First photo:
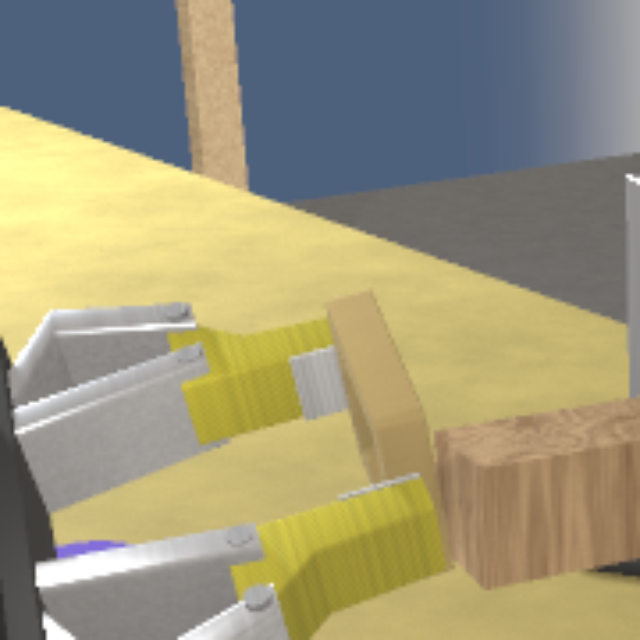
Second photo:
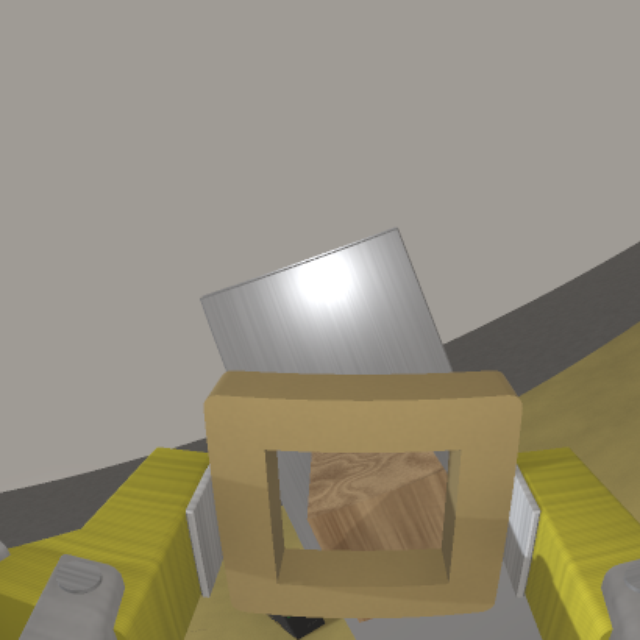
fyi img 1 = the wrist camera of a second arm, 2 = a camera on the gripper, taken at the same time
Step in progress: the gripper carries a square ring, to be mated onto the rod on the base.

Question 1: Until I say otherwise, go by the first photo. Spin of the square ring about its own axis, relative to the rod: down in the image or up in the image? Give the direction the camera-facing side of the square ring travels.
down
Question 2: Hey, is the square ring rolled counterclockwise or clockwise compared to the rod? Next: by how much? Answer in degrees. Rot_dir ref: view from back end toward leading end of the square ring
clockwise, 20°
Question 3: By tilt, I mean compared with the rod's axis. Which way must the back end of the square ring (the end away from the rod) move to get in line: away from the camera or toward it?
Toward it
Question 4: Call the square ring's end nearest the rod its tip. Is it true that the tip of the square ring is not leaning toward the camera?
No
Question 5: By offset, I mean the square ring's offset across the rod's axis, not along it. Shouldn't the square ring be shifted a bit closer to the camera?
No
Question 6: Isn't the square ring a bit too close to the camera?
Yes
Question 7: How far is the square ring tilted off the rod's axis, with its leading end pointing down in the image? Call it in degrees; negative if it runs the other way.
-7
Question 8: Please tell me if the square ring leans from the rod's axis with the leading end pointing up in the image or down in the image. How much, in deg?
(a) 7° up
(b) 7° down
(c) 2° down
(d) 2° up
a
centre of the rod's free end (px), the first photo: (458, 508)
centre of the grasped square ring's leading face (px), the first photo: (412, 428)
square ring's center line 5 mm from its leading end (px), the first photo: (386, 436)
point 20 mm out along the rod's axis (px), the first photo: (358, 527)
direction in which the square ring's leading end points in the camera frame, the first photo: [0.94, -0.28, 0.21]
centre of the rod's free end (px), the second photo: (401, 552)
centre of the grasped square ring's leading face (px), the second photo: (363, 491)
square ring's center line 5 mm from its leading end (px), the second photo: (363, 510)
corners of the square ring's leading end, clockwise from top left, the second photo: (219, 368), (506, 368), (483, 575), (242, 575)
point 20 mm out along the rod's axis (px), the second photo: (420, 614)
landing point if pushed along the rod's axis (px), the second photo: (359, 473)
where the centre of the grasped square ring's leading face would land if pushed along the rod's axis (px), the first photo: (452, 422)
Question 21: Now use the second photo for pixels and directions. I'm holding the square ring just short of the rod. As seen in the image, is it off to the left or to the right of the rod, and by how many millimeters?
To the left, 3.5 mm
